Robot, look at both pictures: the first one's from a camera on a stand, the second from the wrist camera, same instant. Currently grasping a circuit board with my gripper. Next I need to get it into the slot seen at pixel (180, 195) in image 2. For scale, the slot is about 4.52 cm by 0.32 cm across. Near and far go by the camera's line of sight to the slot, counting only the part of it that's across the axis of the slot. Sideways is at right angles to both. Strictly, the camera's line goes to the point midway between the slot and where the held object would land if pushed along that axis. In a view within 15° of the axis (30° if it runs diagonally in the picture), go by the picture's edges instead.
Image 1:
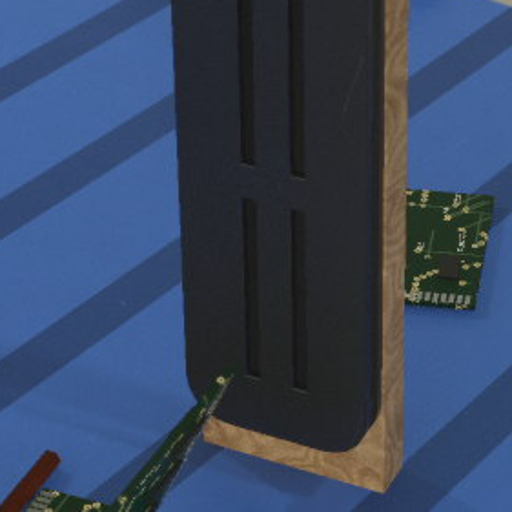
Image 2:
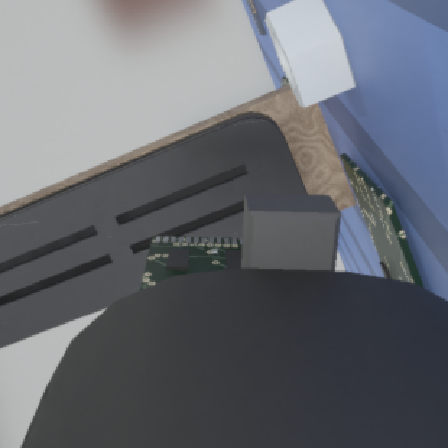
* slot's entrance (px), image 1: x=298, y=302
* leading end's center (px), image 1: x=195, y=435
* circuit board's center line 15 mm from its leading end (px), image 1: x=159, y=479
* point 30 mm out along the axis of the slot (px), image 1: x=231, y=382
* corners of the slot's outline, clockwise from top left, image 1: x=290, y=209, x=304, y=212, x=306, y=392, x=292, y=388
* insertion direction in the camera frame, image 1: [0.39, -0.43, 0.82]
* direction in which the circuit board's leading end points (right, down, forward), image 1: [0.39, -0.43, 0.82]
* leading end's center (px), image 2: x=234, y=240
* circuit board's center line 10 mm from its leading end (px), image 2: x=236, y=256
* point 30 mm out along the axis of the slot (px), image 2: x=174, y=232
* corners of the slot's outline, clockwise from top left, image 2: x=115, y=217, x=243, y=164, x=247, y=173, x=119, y=225
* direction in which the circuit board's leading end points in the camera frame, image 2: [0.04, -0.29, 0.96]
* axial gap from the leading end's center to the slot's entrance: 32.0 mm
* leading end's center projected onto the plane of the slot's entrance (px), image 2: x=230, y=199
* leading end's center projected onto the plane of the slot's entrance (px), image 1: x=266, y=349

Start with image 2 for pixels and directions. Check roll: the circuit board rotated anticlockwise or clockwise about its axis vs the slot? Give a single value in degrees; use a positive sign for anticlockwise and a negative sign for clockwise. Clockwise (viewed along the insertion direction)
-24.7

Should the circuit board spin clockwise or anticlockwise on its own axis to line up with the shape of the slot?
anticlockwise

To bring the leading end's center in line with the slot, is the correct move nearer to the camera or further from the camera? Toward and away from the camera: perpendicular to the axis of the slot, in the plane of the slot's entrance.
nearer

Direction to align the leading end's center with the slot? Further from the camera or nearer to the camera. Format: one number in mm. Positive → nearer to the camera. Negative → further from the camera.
1.0
